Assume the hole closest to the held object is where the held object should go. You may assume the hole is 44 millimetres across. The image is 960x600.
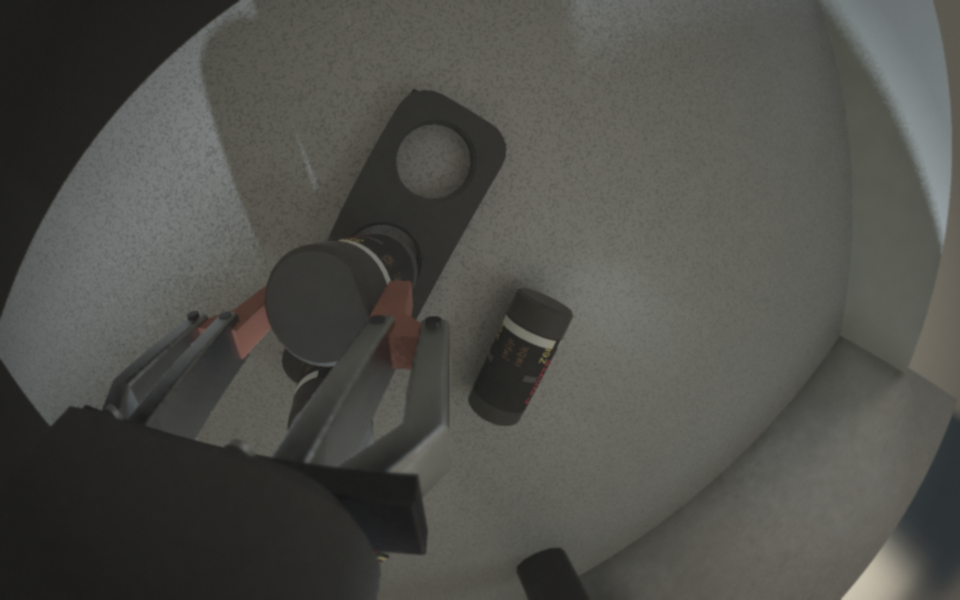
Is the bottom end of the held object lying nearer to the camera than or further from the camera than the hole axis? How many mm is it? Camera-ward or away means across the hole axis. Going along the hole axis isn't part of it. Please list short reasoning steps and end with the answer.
Leading end at [381, 270], hole at [381, 262]
Gap along the axis ≈ 9.9 mm
Pushed straight in, it lands at [381, 265]
Its miss has a component of 2.5 px further from the camera
Scale that way ≈ 1.66 px/mm
Offset = 2.5 / 1.66 = 1.5 mm
Answer: 1.5 mm further
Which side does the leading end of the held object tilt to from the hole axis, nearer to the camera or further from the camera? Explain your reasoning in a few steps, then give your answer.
Leading end at [381, 270]
50 mm back along its center line: [353, 286]
If it were straight, that would be at [384, 302]
The difference has a component of 17.2 px nearer to the camera
At about 2.22 px/mm, that's 17.2 / 2.22 = 7.7 mm
Its tail end leans asin(7.7 / 50) = 9° that way, so its leading end points further from the camera
Answer: further
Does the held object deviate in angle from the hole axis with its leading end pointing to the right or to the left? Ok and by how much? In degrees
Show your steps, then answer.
Leading end at [381, 270]
50 mm back along its center line: [353, 286]
If it were straight, that would be at [384, 302]
The difference has a component of 29.7 px to the left
At about 2.32 px/mm, that's 29.7 / 2.32 = 12.8 mm
Its tail end leans asin(12.8 / 50) = 15° that way, so its leading end points to the right
Answer: 15° right
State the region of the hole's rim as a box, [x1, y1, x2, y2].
[344, 225, 418, 298]
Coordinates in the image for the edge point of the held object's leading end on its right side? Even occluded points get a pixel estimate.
[414, 268]
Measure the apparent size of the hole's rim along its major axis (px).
75
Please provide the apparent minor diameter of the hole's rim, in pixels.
72
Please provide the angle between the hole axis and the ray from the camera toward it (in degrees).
15
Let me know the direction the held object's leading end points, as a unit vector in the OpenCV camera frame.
[-0.02, -0.23, 0.97]
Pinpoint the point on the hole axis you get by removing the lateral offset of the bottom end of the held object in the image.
[381, 267]
